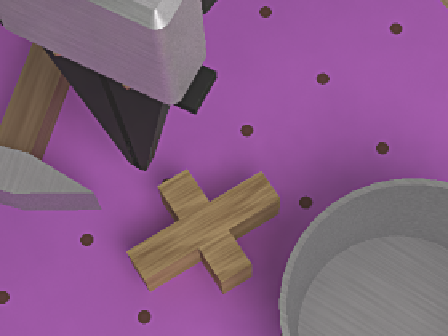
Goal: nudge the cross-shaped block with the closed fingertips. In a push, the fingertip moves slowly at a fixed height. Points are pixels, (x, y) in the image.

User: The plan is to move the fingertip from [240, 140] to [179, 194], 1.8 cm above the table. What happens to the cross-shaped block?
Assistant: It slides, and turns counterclockwise by about 20° (seen from above).
